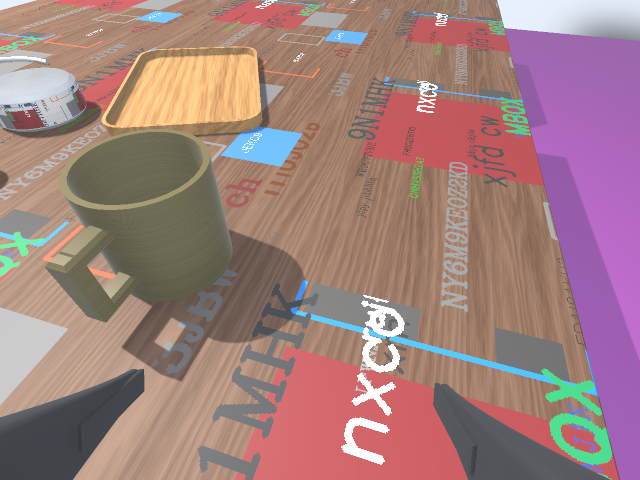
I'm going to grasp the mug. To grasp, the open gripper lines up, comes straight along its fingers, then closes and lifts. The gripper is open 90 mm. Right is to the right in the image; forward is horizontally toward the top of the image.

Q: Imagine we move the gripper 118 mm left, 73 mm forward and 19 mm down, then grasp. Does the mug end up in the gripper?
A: Yes.

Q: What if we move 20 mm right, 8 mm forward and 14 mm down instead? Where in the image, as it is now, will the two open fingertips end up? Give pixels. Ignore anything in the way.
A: (220, 372) and (473, 384)

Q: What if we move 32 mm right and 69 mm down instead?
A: (267, 442) and (465, 452)

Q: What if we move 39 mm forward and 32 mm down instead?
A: (199, 323) and (396, 332)

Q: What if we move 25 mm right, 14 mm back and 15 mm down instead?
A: (225, 444) and (513, 459)

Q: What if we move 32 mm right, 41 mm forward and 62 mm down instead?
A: (274, 349) and (447, 357)

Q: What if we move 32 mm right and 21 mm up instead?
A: (237, 348) and (574, 364)
